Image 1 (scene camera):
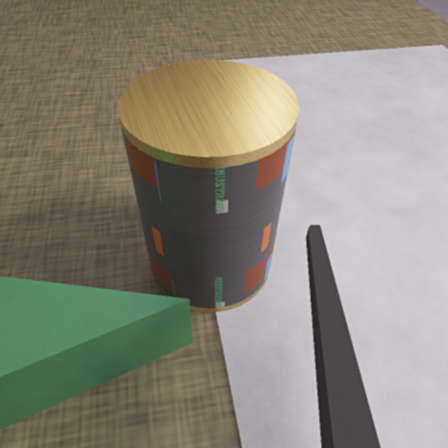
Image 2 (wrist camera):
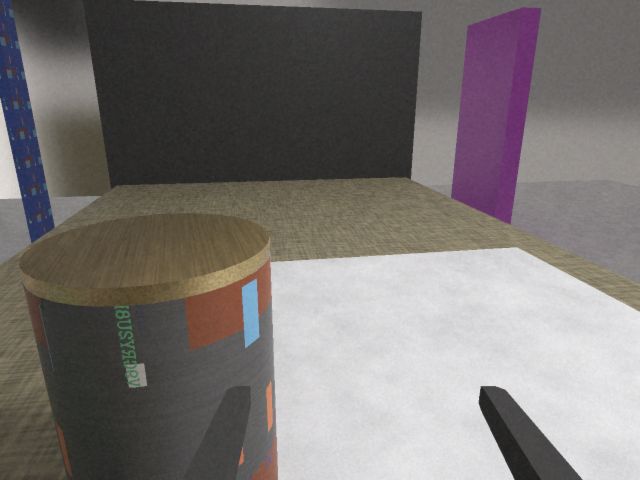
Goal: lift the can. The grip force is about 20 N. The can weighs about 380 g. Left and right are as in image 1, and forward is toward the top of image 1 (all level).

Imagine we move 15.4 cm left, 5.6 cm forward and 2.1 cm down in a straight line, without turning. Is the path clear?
No.
